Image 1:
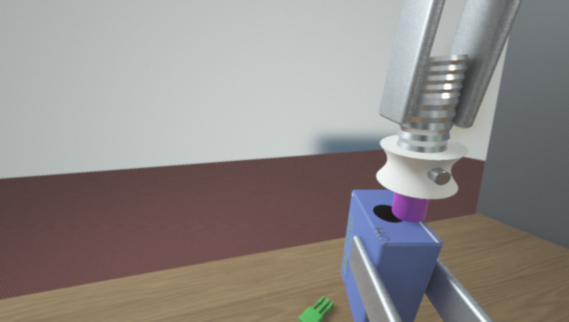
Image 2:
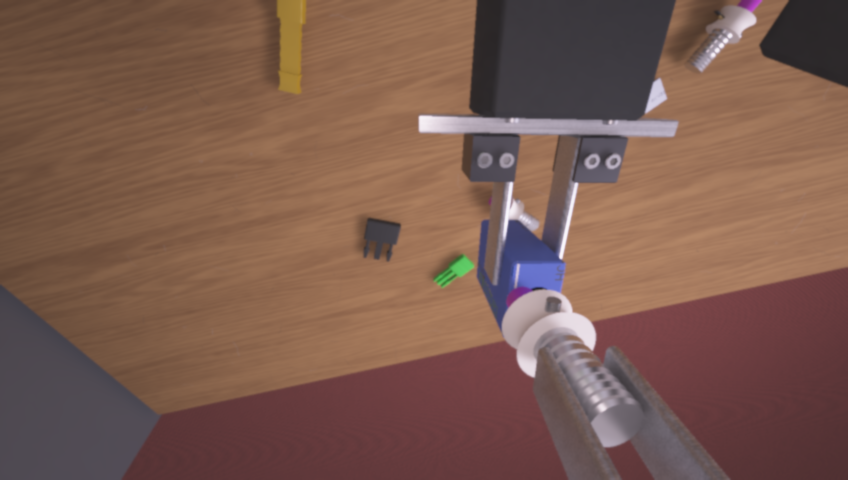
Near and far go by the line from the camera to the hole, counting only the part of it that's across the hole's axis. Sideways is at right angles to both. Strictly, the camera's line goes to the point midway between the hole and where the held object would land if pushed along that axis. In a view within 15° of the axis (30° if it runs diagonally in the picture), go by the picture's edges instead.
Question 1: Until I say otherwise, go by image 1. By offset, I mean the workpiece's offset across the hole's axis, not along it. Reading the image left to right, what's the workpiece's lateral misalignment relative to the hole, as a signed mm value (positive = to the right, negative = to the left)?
+6.7 mm
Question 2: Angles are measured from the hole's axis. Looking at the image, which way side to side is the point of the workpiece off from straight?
Right
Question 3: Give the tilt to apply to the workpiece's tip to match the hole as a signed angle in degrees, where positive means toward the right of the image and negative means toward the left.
-3°
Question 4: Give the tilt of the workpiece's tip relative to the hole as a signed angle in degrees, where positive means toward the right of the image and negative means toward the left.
+3°
